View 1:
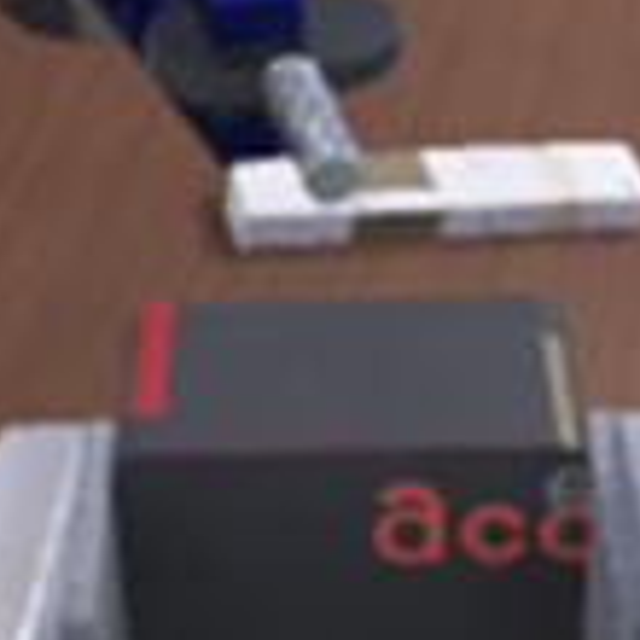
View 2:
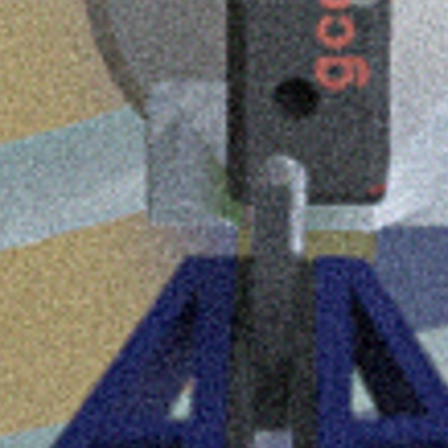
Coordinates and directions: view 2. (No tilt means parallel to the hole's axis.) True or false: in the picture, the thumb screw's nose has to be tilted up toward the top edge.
False
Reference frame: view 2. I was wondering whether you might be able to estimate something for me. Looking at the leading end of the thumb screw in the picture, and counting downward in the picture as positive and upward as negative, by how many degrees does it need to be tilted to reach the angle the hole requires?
+12°
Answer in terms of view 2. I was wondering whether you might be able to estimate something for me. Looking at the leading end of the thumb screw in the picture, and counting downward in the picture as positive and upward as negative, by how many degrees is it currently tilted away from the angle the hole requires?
-12°
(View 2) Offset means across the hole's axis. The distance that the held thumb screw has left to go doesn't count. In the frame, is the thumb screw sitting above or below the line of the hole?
Below
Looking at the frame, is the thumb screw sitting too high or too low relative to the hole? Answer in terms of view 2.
Too low
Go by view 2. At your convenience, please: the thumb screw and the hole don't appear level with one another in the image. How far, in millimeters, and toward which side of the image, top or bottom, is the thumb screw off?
Toward the bottom, 0.7 mm
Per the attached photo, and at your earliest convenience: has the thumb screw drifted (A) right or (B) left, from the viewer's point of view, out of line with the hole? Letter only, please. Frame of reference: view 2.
B
